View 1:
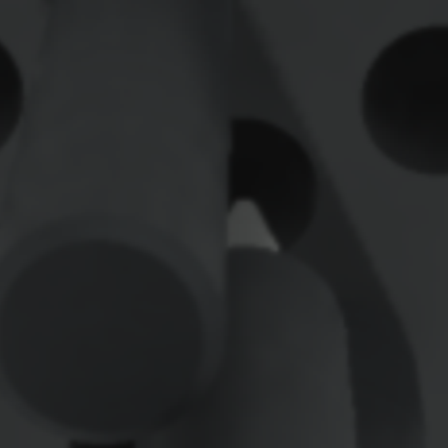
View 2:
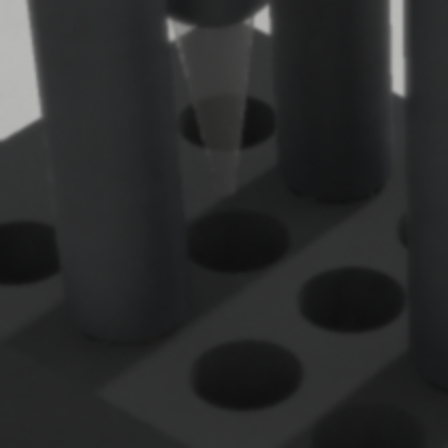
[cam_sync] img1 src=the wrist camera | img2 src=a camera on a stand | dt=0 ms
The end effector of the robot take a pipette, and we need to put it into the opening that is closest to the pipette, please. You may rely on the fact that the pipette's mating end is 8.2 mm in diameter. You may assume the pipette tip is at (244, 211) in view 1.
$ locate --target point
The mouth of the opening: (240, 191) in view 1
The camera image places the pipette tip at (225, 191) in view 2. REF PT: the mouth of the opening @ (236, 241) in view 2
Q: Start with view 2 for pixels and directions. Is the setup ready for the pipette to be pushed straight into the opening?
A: Yes. It's lined up and straight, so guide it straight in.
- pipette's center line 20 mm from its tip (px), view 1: (244, 324)
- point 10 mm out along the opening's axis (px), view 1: (240, 242)
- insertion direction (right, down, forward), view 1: [0.00, -0.35, 0.94]
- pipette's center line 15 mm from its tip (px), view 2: (215, 59)
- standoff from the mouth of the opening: 6.0 mm
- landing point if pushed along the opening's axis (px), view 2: (229, 241)
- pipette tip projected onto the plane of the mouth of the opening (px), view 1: (244, 182)
